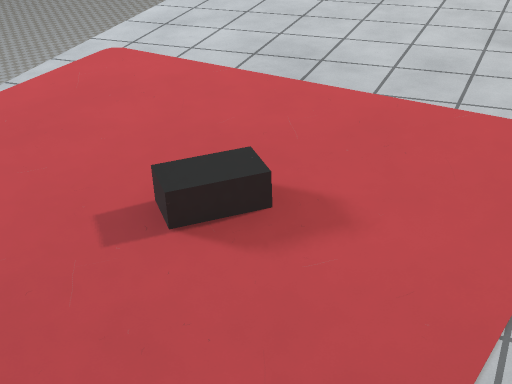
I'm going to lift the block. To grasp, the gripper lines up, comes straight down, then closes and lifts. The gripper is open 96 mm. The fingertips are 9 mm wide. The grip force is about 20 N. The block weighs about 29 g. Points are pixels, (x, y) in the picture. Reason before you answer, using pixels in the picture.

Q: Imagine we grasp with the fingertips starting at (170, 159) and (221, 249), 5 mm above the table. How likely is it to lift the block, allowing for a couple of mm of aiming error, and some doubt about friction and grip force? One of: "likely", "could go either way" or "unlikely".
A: Way in: clear.
The fingers overlap it by 15 mm from their tips.
Width at the pads: 30 mm
Once gripped, the pads press on it head-on.
Weight: about 29 g
Center of mass: (211, 186), 10 mm horizontally from the middle of where it's gripped
The pads can hold that.
Answer: likely
